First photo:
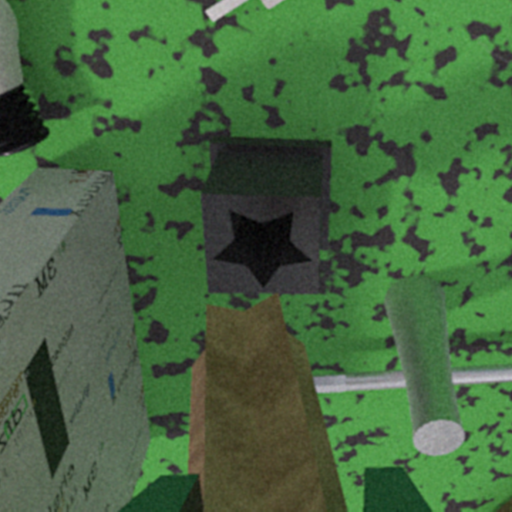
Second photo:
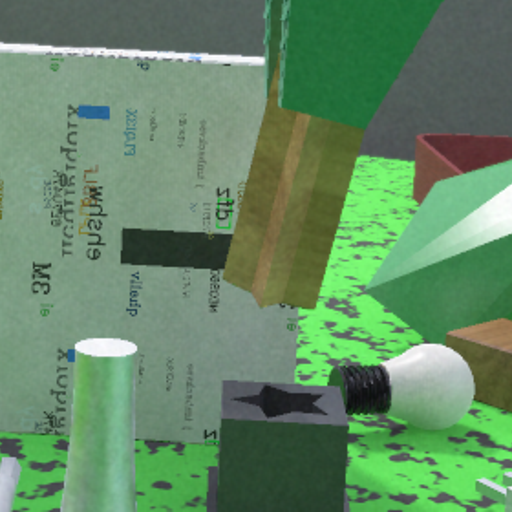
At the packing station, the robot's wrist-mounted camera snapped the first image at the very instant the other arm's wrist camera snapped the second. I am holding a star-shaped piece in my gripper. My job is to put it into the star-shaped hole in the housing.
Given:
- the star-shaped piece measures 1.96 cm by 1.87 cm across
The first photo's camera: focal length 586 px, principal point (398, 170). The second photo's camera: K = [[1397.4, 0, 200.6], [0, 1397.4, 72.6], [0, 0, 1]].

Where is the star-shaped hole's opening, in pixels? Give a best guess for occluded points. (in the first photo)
(262, 247)
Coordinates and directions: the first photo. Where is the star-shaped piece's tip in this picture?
(247, 337)
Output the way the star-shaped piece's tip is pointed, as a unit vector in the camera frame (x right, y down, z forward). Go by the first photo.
[-0.29, -0.29, 0.91]
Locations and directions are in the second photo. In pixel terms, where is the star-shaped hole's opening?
(283, 401)
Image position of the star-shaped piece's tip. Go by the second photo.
(270, 291)
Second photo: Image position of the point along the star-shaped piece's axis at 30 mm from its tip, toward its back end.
(307, 155)
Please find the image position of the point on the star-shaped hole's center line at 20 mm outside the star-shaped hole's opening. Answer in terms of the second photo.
(288, 305)
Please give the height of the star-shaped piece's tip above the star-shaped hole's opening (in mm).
23 mm
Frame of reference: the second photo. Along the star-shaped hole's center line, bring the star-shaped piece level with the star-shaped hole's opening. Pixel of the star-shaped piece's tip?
(264, 400)
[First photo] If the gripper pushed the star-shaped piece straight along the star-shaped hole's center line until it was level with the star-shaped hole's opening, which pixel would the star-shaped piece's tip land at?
(262, 261)
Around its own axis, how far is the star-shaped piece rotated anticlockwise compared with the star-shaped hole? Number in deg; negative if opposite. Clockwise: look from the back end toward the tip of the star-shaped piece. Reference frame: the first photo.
5
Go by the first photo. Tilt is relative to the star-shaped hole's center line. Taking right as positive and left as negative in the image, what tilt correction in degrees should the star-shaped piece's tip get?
9°
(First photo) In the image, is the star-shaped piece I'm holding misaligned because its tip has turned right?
No
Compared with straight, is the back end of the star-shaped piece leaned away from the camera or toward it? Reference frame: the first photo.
Toward the camera
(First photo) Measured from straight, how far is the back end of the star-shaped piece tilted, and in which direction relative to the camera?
12°, toward the camera
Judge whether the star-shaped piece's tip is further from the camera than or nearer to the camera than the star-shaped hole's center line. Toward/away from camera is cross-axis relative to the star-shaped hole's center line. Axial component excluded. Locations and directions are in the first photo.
Further
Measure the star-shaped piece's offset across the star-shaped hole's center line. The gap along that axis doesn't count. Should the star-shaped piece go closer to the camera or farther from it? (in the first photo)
Closer
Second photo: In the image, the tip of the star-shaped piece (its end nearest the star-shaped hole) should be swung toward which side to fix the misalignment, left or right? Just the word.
right
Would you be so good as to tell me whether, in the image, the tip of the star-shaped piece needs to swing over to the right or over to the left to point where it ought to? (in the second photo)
It needs to swing 11° over to the right.
